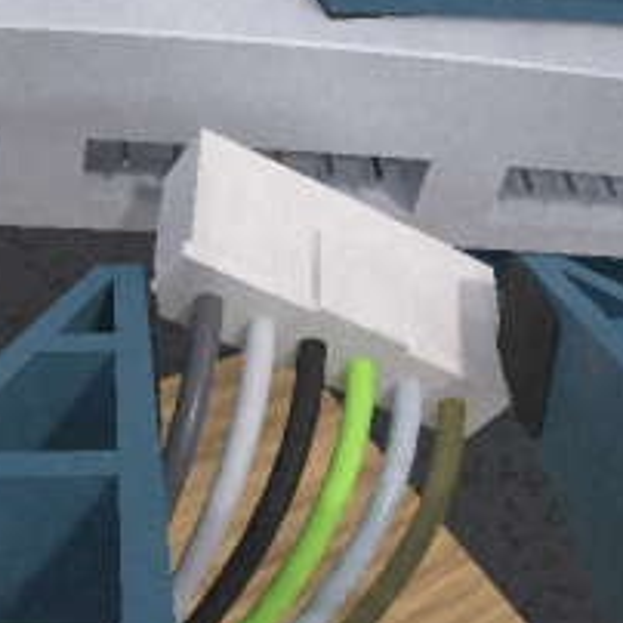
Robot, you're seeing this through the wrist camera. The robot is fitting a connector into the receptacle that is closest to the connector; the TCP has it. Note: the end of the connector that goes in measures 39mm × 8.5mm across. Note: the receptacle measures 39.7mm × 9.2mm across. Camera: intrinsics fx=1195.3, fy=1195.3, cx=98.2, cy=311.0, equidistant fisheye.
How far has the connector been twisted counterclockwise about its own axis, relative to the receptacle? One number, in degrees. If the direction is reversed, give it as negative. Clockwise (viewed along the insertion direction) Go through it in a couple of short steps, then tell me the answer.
Across its leading end, its midline runs from [183, 151] to [470, 286]
Matched to the receptacle, that would run from [163, 195] to [499, 248]
So it's rolled about 21° clockwise
So: -21
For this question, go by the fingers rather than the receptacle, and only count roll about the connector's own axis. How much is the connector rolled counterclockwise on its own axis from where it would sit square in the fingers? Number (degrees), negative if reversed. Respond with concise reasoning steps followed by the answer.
Across its leading end, its midline runs from [183, 151] to [470, 286]
Square in the fingers, that would run from [162, 208] to [504, 236]
So it's rolled about 27° clockwise
So: -27
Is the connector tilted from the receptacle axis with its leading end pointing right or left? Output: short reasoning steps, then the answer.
Leading end at [335, 221]
10 mm back along its center line: [336, 288]
If it were straight, that would be at [349, 288]
The difference has a component of 13.3 px left
At about 9.34 px/mm, that's 13.3 / 9.34 = 1.4 mm
Its tail end leans asin(1.4 / 10) = 8° that way, so its leading end points right
So: Right
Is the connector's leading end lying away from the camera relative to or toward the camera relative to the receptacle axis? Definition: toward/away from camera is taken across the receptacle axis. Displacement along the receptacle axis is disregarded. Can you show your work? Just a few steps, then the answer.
Leading end at [335, 221], receptacle at [257, 178]
Gap along the axis ≈ 6.1 mm
Pushed straight in, it lands at [327, 184]
Its miss has a component of 19.0 px away from the camera
Scale that way ≈ 6.28 px/mm
Offset = 19.0 / 6.28 = 3.0 mm
So: Away
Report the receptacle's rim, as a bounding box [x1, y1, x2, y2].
[80, 139, 431, 217]
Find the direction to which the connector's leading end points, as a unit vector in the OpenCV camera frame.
[0.12, -0.76, 0.64]
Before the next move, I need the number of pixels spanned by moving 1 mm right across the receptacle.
8.7
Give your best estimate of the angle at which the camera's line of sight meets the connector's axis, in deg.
45 degrees
